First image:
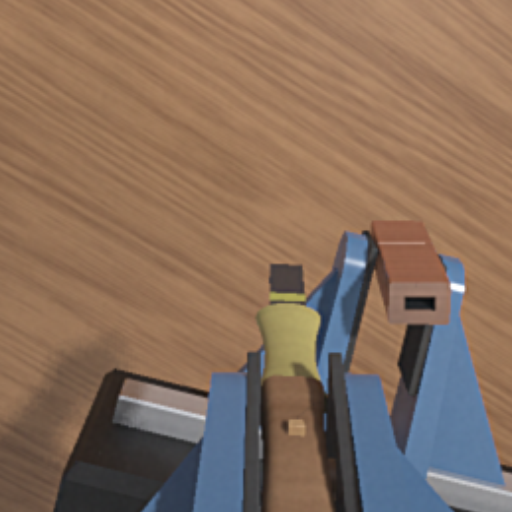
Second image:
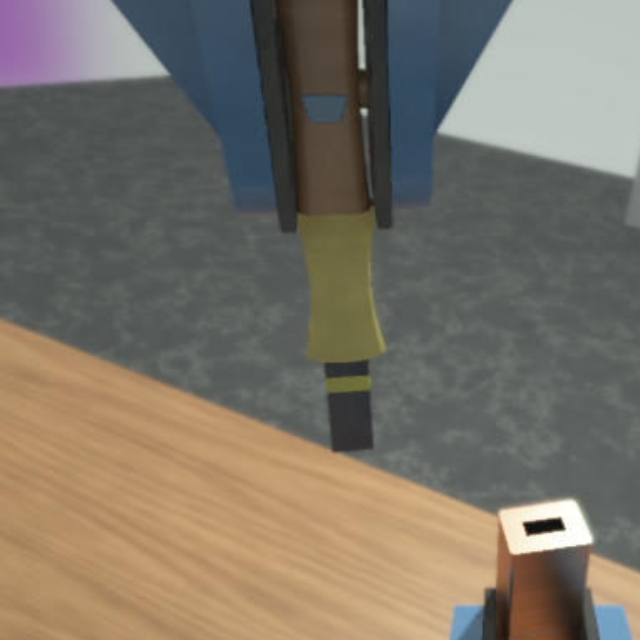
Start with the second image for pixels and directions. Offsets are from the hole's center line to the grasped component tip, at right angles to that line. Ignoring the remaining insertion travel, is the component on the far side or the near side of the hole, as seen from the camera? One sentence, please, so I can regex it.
It is on the far side.
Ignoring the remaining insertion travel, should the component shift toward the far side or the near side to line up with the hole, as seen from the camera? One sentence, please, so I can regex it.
It should shift toward the near side.
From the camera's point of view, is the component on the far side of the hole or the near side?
The far side
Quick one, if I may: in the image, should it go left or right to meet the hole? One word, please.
right
